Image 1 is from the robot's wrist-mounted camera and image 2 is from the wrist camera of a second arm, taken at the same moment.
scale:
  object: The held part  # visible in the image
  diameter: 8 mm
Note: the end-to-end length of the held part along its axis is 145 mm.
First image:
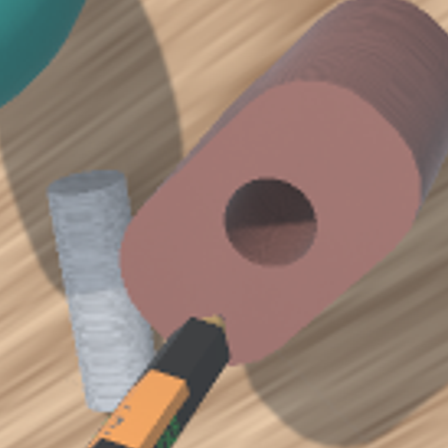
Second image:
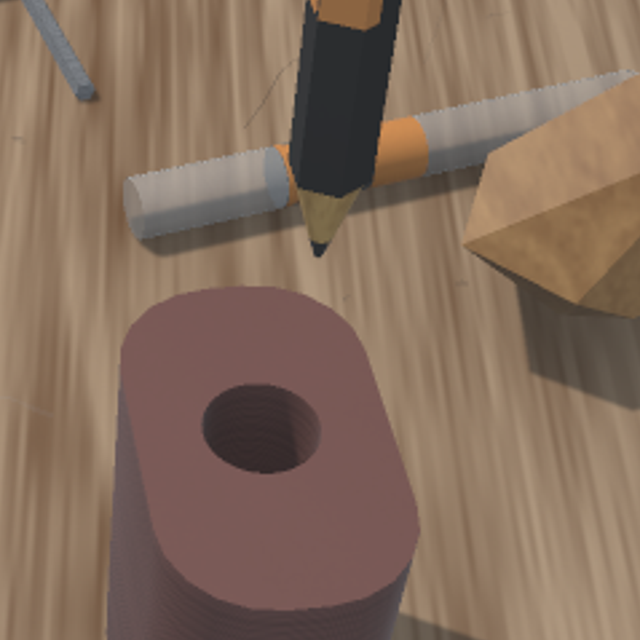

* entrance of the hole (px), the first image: [270, 223]
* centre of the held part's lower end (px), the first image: [220, 318]
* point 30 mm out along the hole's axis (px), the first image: [217, 300]
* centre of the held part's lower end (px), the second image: [318, 255]
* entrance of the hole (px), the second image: [261, 427]
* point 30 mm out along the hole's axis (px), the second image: [292, 217]
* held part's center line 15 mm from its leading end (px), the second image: [335, 128]
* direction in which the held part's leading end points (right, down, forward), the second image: [0.02, 0.65, 0.76]
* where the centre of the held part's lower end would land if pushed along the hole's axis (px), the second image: [286, 443]
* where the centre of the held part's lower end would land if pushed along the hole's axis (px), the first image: [268, 246]

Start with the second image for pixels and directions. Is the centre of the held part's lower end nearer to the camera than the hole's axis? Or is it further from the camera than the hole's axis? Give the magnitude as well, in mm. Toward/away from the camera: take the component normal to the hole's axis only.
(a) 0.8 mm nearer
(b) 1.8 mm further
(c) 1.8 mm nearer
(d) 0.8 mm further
c

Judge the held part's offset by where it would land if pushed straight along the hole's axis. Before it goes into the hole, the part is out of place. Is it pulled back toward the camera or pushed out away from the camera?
Pulled back

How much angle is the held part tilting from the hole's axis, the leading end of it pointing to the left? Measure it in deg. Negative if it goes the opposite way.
-1

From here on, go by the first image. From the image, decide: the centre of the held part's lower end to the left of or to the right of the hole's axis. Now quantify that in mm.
0.1 mm left
